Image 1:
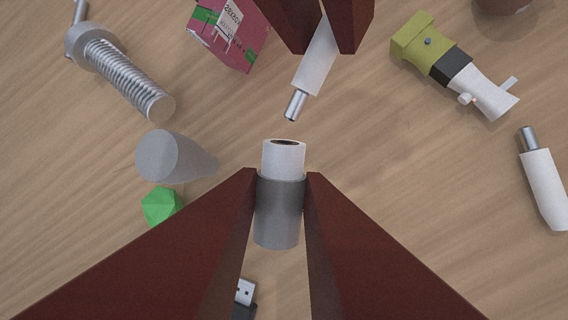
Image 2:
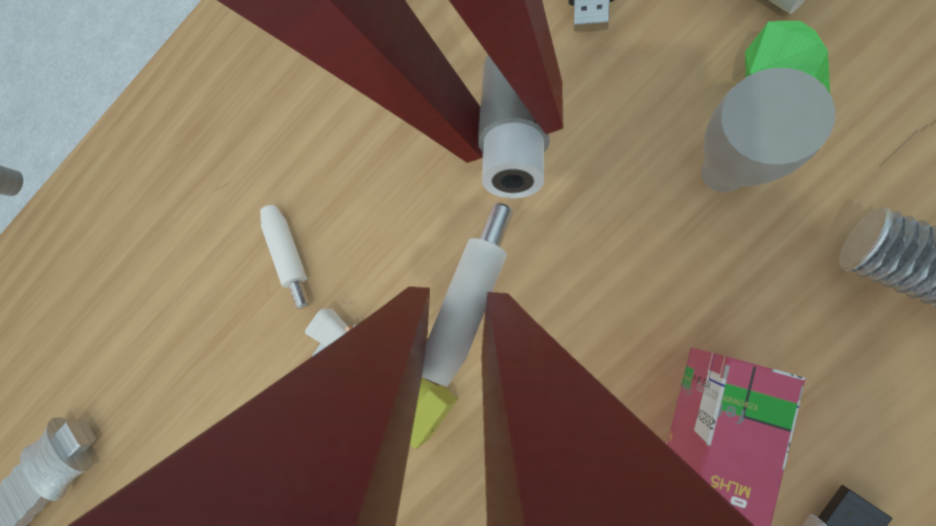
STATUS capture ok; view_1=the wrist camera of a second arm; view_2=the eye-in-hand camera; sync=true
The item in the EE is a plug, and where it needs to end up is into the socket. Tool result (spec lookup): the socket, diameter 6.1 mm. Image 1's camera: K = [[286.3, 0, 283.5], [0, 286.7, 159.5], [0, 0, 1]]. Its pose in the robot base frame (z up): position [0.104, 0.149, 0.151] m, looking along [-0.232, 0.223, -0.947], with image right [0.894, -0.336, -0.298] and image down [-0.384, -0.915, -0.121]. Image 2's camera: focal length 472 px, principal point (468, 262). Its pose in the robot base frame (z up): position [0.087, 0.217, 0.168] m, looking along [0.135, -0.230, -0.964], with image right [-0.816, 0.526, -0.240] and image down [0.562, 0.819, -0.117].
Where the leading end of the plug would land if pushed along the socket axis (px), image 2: (504, 177)
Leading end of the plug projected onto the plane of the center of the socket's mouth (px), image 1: (287, 143)
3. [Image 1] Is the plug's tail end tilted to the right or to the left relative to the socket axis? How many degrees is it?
21° right
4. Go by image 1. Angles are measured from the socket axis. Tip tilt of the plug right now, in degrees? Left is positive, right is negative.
+21°
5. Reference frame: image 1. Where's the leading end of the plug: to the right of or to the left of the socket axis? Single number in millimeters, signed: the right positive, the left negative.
0.9
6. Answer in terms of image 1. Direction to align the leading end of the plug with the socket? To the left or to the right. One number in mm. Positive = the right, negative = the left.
-0.9
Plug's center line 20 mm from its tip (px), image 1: (315, 65)
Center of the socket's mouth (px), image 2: (512, 181)
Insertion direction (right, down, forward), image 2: [0.06, -0.91, 0.41]
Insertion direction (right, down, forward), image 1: [-0.09, 0.97, 0.22]
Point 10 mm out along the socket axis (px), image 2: (511, 216)
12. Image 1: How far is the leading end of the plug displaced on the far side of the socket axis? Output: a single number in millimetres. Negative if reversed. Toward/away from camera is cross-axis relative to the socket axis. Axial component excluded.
-2.5
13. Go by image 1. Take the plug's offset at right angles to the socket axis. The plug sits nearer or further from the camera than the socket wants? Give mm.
Nearer, 2.5 mm.
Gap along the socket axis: 8.6 mm
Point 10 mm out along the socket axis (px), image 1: (287, 114)
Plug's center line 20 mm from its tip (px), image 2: (473, 282)
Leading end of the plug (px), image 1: (289, 119)
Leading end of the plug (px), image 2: (503, 207)
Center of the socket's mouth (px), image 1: (284, 142)
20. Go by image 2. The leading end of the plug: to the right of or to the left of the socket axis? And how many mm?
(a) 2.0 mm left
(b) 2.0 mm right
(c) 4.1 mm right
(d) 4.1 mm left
a
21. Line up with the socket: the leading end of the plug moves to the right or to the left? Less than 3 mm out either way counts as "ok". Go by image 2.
ok
